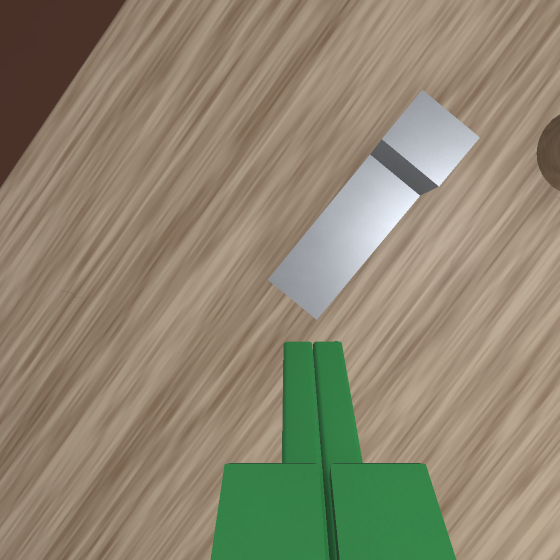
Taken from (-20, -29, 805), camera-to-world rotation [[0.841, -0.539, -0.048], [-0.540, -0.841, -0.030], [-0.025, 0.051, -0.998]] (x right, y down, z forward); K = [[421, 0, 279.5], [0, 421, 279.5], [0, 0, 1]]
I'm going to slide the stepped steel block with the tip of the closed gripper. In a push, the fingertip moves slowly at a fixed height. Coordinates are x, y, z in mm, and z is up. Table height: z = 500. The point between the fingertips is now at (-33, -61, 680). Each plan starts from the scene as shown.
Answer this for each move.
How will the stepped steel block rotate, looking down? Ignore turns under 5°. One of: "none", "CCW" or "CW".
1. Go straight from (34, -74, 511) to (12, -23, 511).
CW
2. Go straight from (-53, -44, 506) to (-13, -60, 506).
CCW
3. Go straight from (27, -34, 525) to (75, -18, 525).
none
